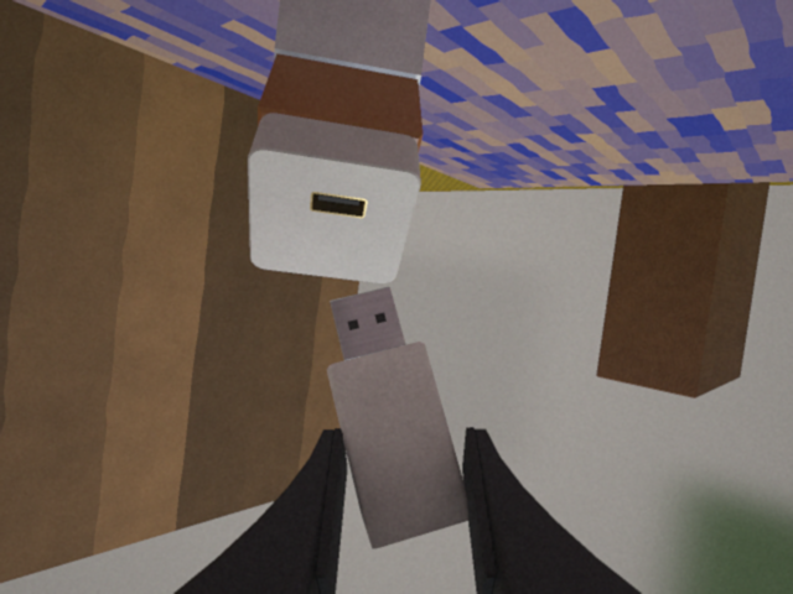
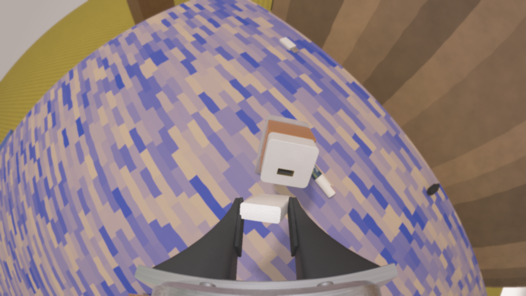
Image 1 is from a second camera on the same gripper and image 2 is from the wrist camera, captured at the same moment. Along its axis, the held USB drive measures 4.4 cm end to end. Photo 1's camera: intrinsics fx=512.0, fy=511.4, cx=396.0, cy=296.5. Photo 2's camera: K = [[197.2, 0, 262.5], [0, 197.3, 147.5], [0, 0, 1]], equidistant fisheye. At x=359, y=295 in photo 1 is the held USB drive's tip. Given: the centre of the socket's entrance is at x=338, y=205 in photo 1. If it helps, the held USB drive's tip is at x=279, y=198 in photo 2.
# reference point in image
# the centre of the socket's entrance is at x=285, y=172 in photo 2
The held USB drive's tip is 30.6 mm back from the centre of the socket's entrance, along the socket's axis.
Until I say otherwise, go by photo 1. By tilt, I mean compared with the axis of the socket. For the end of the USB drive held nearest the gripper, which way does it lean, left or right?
right
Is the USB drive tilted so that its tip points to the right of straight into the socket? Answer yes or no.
no
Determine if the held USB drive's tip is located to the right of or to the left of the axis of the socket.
right
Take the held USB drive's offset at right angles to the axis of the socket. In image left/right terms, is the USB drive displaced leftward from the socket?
No
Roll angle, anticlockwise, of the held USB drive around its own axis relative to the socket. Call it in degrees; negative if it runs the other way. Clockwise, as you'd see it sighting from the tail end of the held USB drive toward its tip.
11.7
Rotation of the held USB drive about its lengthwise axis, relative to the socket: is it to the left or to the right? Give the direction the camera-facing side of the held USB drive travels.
left
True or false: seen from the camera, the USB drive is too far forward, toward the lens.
True
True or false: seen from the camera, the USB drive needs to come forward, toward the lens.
False
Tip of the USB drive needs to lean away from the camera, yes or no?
Yes
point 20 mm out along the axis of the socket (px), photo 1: x=332, y=262
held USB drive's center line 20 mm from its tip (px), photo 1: x=385, y=396
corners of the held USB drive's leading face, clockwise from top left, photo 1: x=329, y=300, x=389, y=285, x=389, y=291, x=330, y=305
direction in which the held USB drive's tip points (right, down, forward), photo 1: [-0.26, -0.94, 0.21]
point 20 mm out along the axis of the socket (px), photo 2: x=287, y=187
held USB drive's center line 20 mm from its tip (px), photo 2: x=272, y=203
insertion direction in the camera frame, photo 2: [0.02, -0.41, 0.91]
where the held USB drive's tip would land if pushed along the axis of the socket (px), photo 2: x=277, y=173
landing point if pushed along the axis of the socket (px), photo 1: x=364, y=201
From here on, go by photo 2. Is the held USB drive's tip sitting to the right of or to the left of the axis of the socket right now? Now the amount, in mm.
left, 6.3 mm
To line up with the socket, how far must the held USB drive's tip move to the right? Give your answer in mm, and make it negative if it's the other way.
6.3
